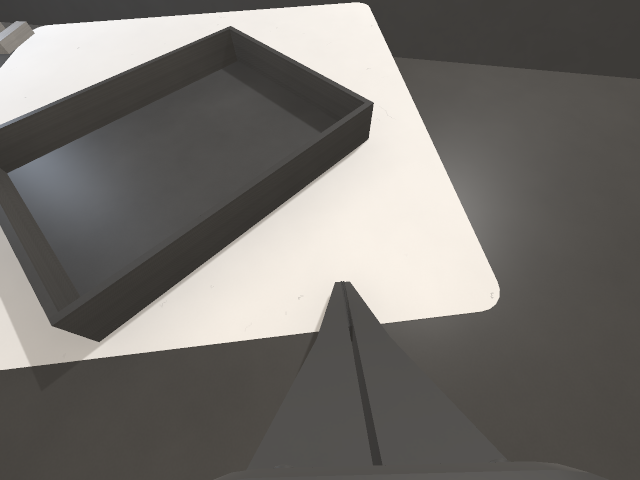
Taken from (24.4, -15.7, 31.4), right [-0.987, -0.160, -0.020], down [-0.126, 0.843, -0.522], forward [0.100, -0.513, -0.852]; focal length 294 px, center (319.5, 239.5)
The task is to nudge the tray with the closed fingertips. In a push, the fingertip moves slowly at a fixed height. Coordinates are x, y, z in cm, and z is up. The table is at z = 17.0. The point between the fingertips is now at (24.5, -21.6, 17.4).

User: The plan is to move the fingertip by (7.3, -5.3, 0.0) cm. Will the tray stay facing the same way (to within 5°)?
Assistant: Yes.
